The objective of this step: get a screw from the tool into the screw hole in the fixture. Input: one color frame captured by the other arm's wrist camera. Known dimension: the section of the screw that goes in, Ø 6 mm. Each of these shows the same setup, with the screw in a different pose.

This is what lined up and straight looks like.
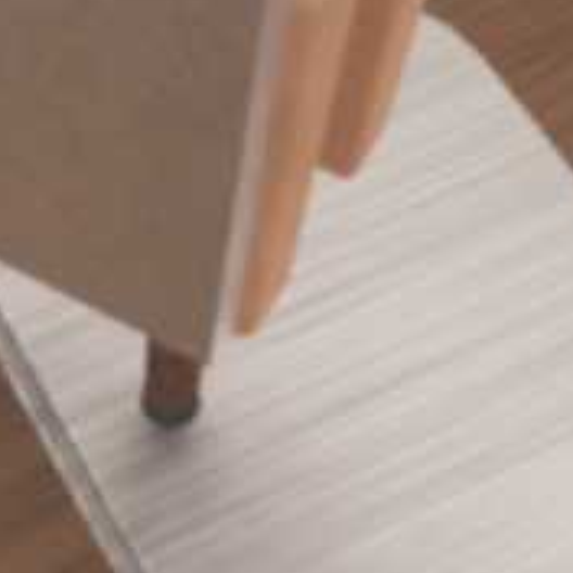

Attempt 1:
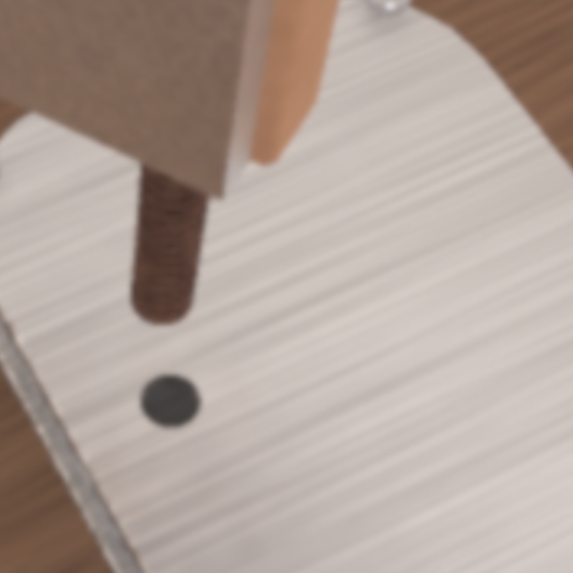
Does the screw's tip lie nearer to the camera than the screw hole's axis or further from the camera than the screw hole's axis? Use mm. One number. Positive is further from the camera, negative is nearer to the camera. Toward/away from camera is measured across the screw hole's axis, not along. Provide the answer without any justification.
-0.4

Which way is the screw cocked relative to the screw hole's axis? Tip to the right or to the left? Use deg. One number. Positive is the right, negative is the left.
-1

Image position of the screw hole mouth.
[170, 400]

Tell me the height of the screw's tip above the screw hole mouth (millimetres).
19.2 mm

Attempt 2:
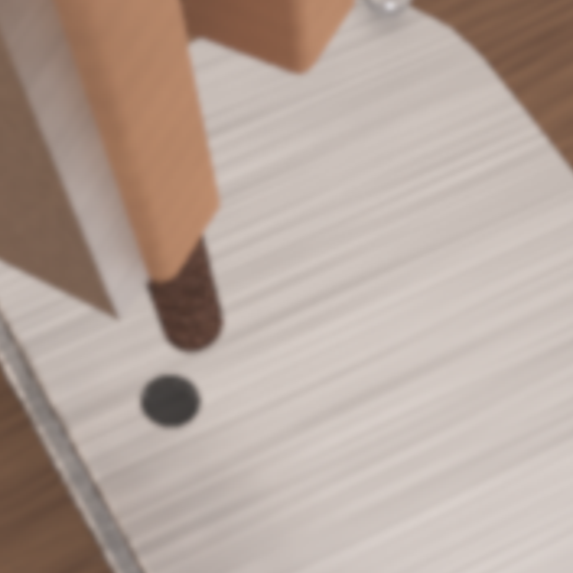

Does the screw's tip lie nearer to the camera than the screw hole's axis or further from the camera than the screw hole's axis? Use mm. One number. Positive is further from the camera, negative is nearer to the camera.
-1.2

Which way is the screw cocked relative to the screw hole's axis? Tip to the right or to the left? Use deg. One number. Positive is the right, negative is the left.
11

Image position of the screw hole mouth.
[170, 400]

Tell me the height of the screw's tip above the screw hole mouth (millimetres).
16.7 mm

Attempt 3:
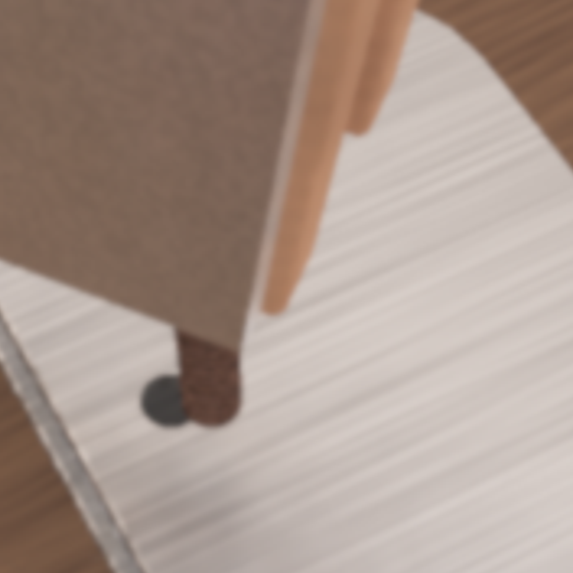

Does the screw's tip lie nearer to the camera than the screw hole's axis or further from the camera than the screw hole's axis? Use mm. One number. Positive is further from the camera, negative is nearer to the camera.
-5.3

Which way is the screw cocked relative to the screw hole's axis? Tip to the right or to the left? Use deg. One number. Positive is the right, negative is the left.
7

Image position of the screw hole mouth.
[170, 400]

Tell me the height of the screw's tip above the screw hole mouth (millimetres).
9.8 mm

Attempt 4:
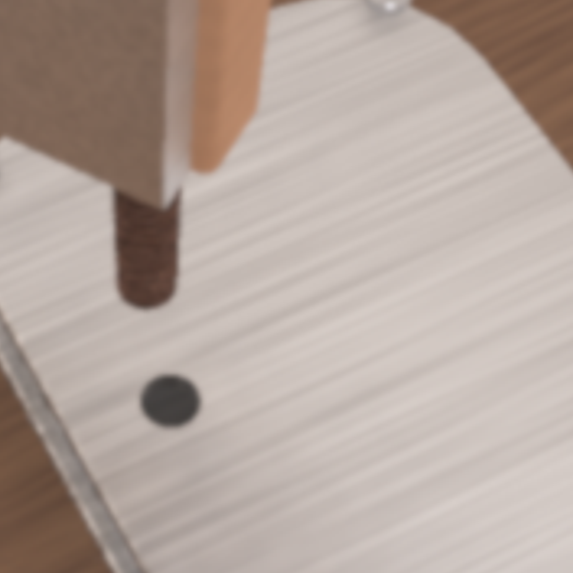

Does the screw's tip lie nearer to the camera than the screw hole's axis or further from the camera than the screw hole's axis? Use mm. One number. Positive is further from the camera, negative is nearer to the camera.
2.4

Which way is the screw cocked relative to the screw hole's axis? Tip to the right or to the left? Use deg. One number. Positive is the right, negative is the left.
2

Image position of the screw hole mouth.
[170, 400]

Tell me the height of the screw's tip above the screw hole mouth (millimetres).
17.4 mm

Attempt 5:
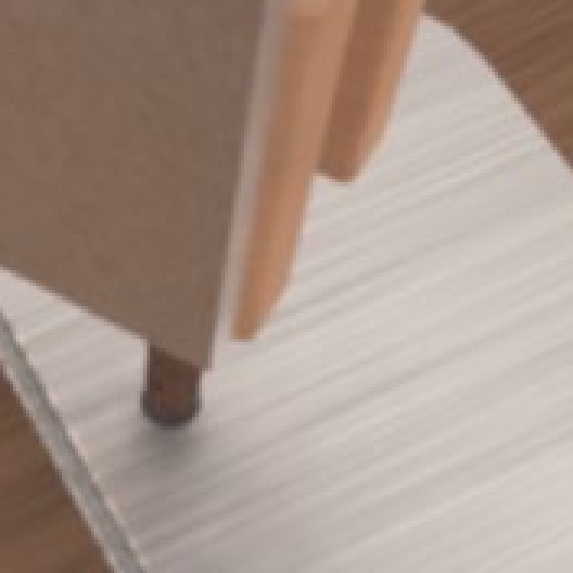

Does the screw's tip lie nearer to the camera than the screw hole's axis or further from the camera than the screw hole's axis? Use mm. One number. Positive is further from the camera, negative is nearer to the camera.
0.0

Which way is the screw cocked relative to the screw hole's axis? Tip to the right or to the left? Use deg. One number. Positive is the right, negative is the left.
0

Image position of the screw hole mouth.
[170, 400]

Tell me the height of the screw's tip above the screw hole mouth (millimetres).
2.2 mm

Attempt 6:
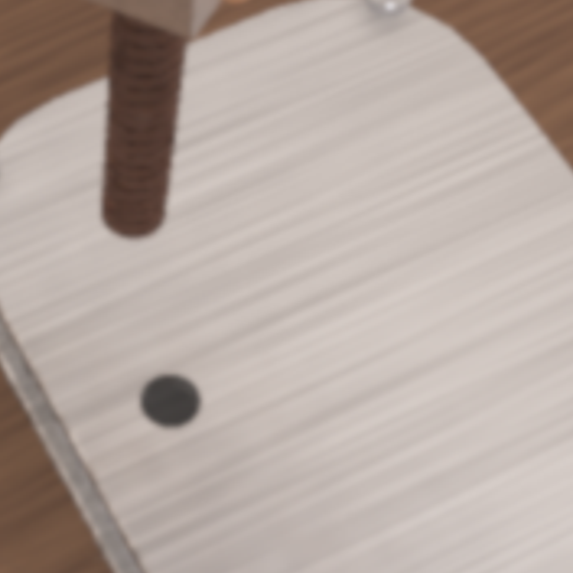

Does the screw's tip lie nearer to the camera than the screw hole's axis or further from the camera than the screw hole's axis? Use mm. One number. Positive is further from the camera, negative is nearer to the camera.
4.6

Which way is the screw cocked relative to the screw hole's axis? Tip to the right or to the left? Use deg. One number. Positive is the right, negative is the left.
-2

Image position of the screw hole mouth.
[170, 400]

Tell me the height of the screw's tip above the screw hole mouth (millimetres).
24.8 mm

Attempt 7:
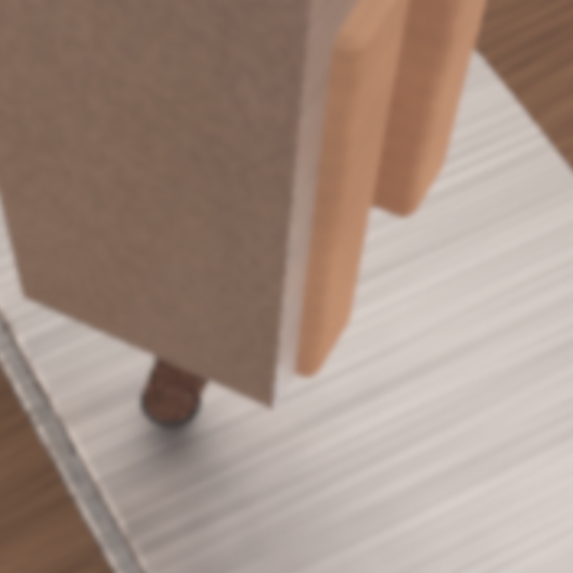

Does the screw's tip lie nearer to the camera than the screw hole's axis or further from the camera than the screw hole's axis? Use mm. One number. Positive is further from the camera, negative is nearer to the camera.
0.0

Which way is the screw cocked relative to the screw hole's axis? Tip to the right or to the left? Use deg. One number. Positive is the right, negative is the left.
-8

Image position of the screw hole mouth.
[170, 400]

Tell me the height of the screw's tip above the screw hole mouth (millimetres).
0.6 mm
